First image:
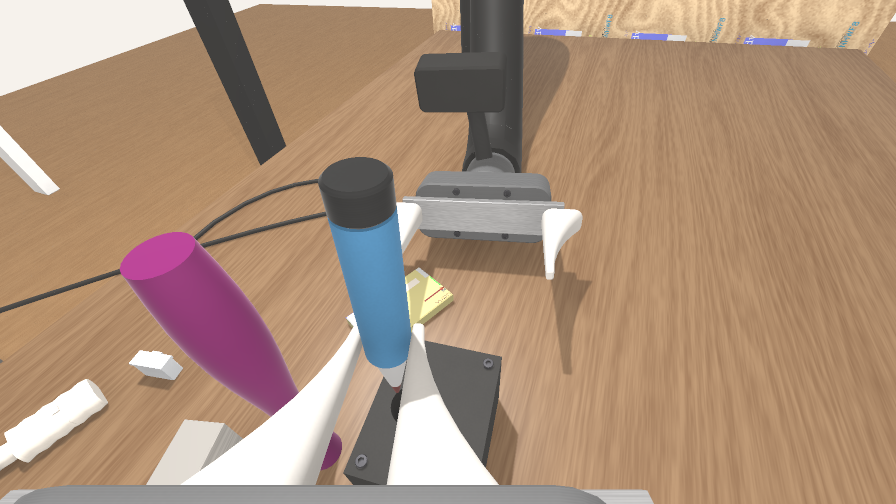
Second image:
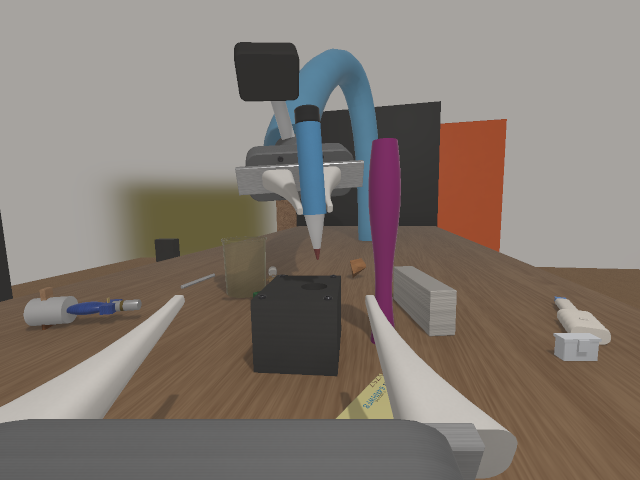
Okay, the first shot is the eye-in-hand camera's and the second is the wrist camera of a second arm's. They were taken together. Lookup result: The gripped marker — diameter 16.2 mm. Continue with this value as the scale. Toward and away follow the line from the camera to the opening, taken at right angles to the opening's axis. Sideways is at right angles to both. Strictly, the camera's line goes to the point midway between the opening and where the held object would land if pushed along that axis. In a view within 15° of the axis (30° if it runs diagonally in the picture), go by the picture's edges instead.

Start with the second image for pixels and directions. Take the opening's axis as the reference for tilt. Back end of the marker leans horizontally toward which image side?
Left
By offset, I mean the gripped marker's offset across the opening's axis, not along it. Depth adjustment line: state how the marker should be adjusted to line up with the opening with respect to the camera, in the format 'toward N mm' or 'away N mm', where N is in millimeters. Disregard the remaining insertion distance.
toward 2.5 mm
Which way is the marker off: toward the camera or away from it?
Away from the camera, 2.5 mm.
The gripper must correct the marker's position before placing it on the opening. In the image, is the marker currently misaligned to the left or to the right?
To the right
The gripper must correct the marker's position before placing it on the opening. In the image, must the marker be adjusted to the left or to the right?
To the left
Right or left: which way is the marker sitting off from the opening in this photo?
right
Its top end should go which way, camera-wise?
Away from the camera.
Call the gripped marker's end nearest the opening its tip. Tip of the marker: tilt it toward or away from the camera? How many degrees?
Toward, 2°
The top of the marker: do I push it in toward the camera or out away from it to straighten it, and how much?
Out away from the camera, 2 degrees
